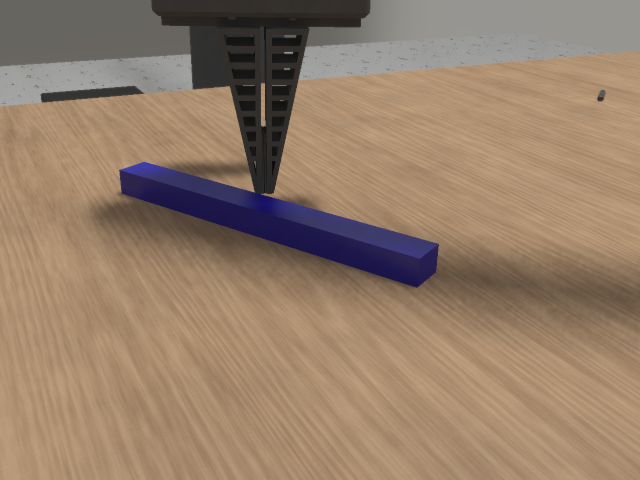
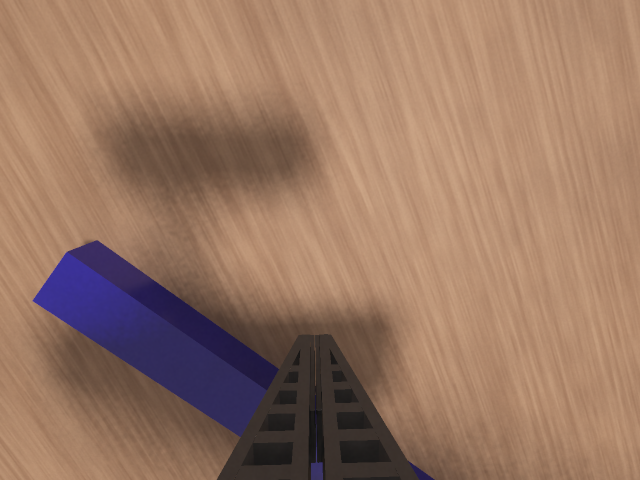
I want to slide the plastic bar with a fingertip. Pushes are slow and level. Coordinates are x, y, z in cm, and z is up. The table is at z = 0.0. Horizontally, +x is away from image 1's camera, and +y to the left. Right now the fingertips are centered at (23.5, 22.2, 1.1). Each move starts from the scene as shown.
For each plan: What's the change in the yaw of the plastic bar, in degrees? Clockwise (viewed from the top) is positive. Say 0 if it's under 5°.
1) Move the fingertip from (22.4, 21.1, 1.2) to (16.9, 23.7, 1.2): -26
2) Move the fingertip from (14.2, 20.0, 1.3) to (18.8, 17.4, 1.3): -20
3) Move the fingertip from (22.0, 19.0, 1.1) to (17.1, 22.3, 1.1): 23
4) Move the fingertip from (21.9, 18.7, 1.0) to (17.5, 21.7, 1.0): 20
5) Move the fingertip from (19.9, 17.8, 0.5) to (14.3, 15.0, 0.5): 11
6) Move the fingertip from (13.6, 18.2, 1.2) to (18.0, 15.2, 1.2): -21
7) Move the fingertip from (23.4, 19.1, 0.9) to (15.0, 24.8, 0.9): 34
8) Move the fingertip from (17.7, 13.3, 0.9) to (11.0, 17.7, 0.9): 28
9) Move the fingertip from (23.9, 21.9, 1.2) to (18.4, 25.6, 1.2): -27
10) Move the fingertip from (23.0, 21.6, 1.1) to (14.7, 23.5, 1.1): -33
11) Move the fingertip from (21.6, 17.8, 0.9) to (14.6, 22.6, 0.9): 33
